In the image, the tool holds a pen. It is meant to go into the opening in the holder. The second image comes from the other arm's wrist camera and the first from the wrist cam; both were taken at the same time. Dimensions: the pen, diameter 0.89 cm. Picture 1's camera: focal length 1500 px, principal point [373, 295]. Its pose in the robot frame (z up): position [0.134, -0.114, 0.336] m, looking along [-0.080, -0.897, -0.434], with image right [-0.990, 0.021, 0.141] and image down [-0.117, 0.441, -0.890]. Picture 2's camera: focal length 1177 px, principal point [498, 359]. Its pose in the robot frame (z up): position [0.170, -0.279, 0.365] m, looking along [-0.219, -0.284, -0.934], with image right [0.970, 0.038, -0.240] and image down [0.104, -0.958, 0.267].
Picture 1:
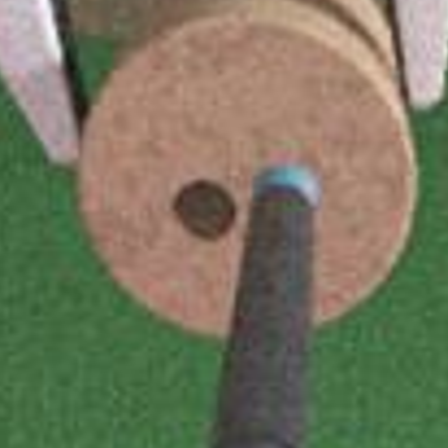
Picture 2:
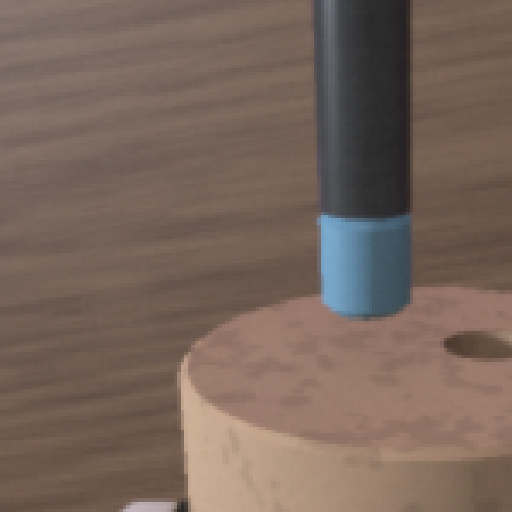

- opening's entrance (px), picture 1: [203, 211]
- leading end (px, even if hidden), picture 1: [284, 192]
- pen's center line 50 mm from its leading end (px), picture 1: [271, 328]
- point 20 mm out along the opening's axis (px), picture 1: [192, 261]
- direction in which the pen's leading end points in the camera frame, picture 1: [-0.03, -0.35, 0.93]
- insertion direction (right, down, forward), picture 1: [-0.03, -0.38, 0.93]
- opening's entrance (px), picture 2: [487, 344]
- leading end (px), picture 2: [367, 308]
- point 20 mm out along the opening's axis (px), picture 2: [491, 154]
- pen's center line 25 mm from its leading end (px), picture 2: [362, 54]
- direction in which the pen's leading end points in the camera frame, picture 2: [-0.02, 0.93, 0.37]
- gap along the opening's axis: 5 mm
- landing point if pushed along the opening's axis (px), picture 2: [368, 352]
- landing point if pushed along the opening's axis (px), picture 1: [285, 181]

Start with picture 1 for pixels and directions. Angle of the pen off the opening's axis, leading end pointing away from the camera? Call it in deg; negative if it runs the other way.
1

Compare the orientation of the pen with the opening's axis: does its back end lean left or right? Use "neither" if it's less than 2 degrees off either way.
neither

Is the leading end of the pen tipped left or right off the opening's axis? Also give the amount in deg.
0 degrees

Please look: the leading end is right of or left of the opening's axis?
right

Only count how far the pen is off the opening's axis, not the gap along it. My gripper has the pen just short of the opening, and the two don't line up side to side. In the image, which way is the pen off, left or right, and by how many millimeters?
Right, 11 mm

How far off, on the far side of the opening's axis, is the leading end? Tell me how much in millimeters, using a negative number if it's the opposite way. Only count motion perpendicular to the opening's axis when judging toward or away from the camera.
-6

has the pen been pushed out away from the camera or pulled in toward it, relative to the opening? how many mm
pulled in toward the camera, 6 mm
